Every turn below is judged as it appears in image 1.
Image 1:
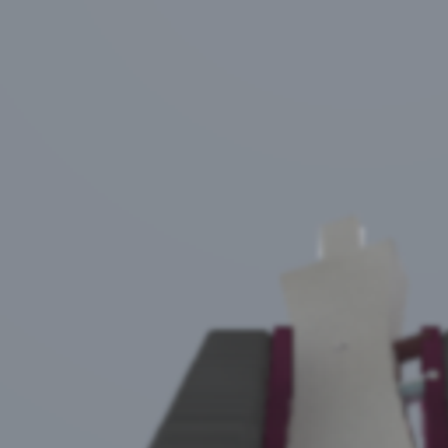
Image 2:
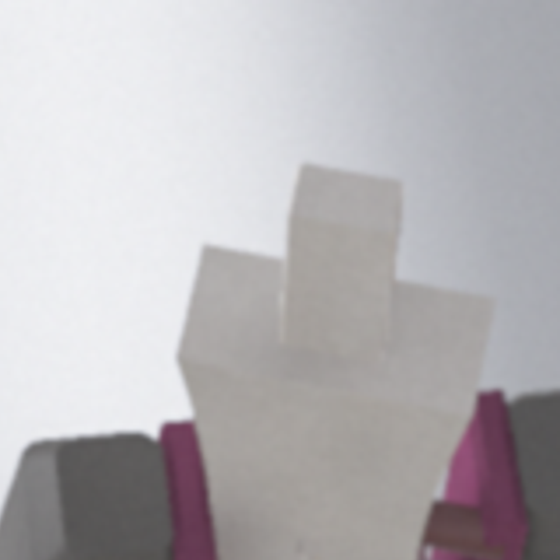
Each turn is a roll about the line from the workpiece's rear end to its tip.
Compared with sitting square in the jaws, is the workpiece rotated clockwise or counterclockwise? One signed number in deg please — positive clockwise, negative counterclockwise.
-18.9

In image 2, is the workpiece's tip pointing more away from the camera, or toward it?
Toward

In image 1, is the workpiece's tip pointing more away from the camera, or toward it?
Away

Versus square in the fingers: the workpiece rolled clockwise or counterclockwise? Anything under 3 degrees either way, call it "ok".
Counterclockwise
